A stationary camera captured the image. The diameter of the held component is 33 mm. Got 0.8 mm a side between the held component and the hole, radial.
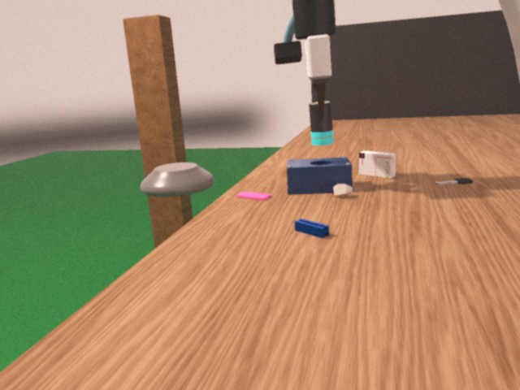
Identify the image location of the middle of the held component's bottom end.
[322, 143]
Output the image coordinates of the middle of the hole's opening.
[321, 162]
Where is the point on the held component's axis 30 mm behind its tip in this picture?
[321, 123]
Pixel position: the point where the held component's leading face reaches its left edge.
[311, 144]
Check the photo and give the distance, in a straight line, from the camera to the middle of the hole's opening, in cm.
66.4 cm
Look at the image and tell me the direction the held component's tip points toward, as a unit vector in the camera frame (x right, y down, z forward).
[0.11, 0.95, 0.30]
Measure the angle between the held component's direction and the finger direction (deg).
0°
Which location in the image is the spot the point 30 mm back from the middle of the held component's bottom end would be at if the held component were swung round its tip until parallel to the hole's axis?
[322, 123]
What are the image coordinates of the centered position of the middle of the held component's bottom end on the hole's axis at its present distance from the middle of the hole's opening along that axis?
[320, 143]
